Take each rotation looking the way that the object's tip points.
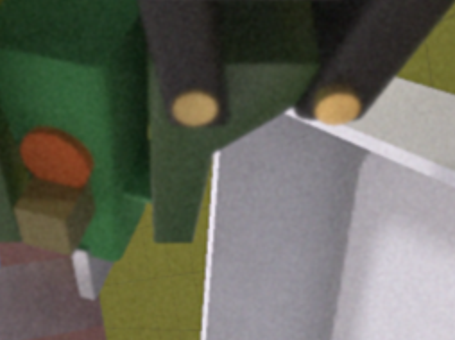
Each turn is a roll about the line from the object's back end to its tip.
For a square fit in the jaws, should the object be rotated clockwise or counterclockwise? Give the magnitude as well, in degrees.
counterclockwise, 19°
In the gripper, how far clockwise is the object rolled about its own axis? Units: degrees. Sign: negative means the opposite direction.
19
